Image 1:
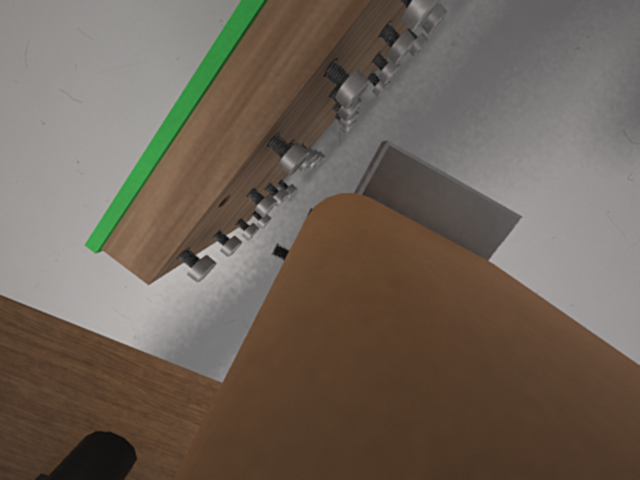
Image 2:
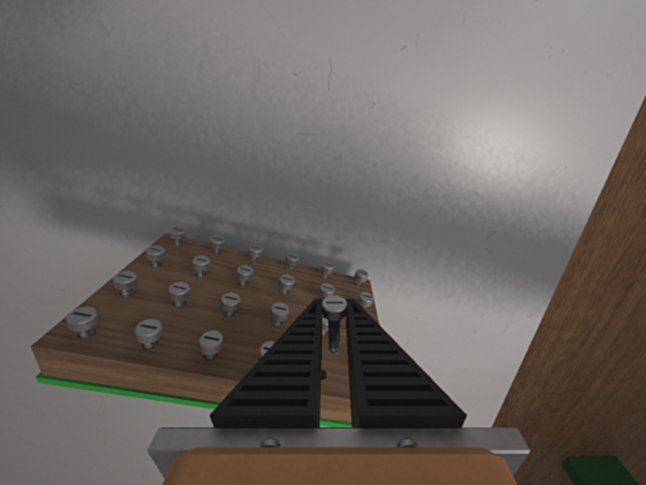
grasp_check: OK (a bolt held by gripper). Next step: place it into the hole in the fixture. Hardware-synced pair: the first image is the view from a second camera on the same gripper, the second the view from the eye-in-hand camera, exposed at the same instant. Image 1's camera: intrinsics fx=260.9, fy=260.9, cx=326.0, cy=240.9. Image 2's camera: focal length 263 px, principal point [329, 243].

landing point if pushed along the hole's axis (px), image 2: [320, 381]
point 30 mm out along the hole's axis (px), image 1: [281, 250]
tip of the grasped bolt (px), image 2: [333, 349]
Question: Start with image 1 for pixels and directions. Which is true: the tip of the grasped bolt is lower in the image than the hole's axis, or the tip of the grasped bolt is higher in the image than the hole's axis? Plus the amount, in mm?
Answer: 1.6 mm lower
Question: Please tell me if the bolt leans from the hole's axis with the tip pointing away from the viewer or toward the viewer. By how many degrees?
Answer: 5° away
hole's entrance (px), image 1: [224, 200]
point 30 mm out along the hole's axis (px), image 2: [335, 339]
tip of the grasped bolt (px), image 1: [274, 249]
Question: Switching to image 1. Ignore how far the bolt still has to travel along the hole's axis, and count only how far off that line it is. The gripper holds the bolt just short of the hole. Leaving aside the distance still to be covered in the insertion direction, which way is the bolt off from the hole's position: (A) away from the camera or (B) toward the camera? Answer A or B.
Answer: B
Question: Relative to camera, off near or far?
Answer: Near
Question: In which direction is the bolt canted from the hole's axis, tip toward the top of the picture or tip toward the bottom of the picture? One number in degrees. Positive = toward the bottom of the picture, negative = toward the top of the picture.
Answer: 15
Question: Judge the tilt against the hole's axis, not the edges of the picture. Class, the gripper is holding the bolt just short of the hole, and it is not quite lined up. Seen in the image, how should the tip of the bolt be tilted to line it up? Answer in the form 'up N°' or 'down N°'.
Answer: up 15°
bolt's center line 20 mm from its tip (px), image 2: [334, 319]
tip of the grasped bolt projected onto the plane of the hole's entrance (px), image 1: [220, 202]
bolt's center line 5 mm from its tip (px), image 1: [285, 254]
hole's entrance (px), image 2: [320, 374]
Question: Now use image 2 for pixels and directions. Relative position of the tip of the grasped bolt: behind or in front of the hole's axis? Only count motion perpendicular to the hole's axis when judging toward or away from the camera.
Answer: in front
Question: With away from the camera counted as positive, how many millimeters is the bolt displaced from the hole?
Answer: -3.9 mm
